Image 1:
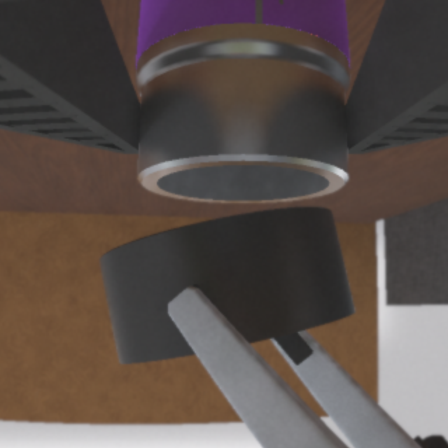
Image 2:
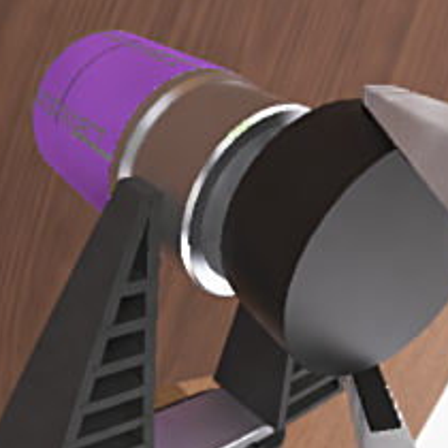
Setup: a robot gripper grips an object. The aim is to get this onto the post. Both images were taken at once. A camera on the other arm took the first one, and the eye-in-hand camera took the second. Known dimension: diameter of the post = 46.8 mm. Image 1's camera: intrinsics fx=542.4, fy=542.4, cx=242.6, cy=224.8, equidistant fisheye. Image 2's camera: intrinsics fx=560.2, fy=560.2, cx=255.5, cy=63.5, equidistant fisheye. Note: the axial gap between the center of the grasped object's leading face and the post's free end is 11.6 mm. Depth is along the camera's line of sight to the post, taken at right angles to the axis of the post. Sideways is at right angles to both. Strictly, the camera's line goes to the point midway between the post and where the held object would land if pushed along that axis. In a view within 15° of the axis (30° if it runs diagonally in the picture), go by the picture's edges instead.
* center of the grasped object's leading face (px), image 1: (216, 238)
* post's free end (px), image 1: (243, 185)
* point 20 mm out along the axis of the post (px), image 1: (243, 276)
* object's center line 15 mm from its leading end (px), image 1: (230, 304)
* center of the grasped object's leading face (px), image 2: (328, 215)
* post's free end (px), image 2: (269, 206)
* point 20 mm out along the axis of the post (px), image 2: (339, 245)
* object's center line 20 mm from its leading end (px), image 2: (391, 259)
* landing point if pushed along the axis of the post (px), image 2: (289, 194)
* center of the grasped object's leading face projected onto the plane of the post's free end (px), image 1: (216, 187)
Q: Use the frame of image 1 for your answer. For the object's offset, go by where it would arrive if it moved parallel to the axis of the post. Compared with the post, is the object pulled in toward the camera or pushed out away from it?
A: Pushed out
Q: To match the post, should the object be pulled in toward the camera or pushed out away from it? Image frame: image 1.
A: Pulled in
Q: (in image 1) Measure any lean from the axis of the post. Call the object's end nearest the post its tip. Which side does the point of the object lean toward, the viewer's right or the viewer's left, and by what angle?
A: The viewer's left, 12°
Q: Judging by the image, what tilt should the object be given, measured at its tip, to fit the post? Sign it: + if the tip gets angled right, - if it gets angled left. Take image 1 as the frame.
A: 12°
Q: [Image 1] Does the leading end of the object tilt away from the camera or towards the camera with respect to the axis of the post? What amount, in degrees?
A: away, 1 deg
